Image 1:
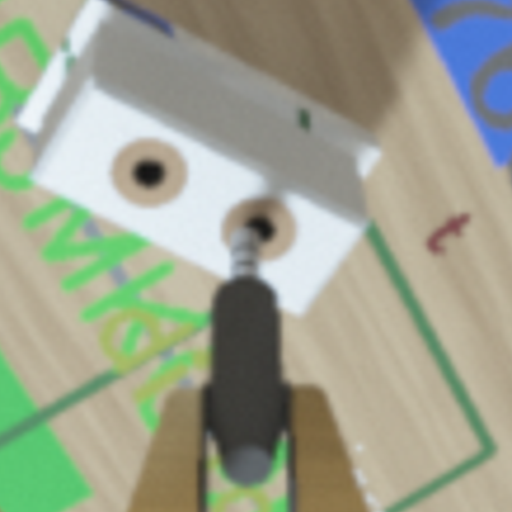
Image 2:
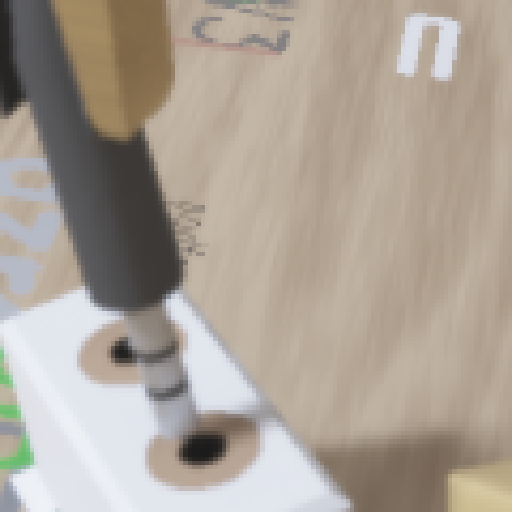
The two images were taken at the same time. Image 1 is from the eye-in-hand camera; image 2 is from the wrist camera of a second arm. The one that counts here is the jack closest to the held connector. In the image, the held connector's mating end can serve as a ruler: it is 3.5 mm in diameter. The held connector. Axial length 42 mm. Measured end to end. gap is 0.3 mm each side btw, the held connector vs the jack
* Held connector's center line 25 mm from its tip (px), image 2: [100, 160]
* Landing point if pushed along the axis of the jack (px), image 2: [184, 444]
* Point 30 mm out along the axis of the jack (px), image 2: [119, 122]
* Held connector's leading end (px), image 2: [180, 429]

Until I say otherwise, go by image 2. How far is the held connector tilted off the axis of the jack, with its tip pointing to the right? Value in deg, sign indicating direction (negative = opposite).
1.8

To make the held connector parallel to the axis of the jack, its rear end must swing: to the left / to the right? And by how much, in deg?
Right, 1.8 degrees
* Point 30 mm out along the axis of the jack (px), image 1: [270, 377]
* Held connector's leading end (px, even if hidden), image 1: [244, 237]
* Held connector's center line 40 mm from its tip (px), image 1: [247, 454]

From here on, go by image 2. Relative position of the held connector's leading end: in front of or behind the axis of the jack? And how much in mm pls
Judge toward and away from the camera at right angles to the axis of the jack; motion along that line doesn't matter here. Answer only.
Behind, 1.2 mm

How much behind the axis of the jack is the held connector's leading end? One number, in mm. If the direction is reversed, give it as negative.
1.2
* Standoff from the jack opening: 1.5 mm
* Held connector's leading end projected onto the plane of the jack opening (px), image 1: [244, 231]
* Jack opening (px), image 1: [259, 230]
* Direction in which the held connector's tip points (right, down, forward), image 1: [0.01, -0.47, 0.88]
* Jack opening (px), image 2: [203, 449]
